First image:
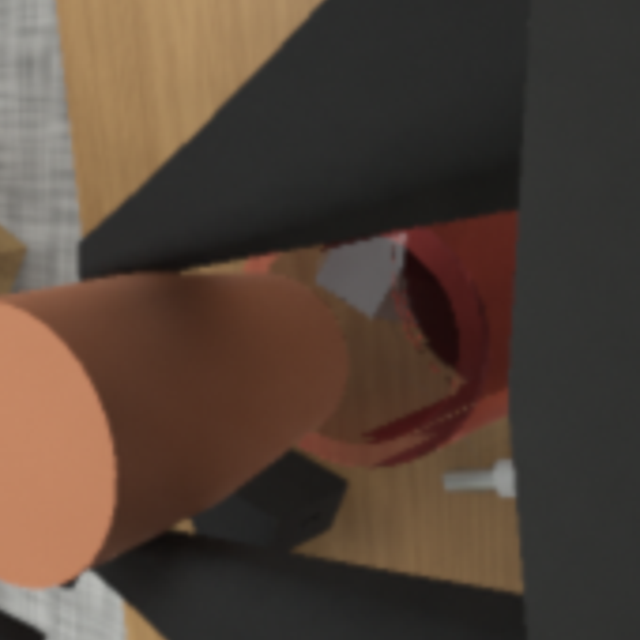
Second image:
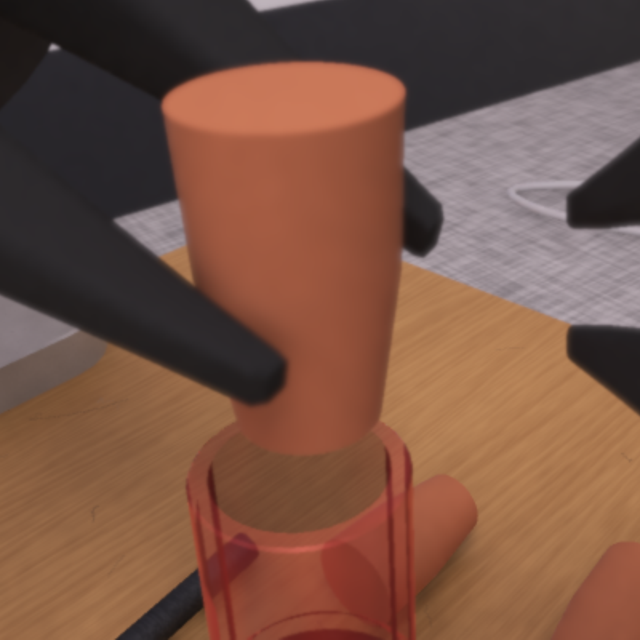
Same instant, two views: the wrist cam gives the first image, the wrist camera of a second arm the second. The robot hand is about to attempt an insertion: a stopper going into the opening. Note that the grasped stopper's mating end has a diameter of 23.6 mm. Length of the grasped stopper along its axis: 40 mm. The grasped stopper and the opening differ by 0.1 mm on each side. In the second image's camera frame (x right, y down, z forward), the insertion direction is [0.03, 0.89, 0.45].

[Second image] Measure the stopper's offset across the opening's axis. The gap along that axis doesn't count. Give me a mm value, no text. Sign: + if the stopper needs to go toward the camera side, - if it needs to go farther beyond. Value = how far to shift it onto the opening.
-2.2
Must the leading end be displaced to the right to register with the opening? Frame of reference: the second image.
No
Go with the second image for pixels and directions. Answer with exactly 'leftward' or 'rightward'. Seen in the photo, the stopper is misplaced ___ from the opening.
rightward
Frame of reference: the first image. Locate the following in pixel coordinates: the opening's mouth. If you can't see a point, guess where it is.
(346, 338)
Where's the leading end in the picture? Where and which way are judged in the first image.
(267, 356)
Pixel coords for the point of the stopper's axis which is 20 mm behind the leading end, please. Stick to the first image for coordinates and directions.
(147, 396)
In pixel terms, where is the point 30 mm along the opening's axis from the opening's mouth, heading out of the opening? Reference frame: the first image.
(176, 396)
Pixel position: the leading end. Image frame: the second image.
(309, 408)
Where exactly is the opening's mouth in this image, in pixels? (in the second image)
(299, 468)
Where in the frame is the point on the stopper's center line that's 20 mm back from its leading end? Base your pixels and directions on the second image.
(298, 264)
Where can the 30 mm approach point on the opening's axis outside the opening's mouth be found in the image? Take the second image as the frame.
(281, 262)
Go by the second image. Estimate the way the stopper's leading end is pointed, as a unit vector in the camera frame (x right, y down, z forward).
[0.03, 0.89, 0.45]
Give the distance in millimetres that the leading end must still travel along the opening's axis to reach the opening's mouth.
10.7 mm
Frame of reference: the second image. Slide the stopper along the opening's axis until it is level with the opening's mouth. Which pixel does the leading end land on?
(314, 477)
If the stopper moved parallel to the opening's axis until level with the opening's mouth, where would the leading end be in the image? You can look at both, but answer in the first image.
(322, 338)
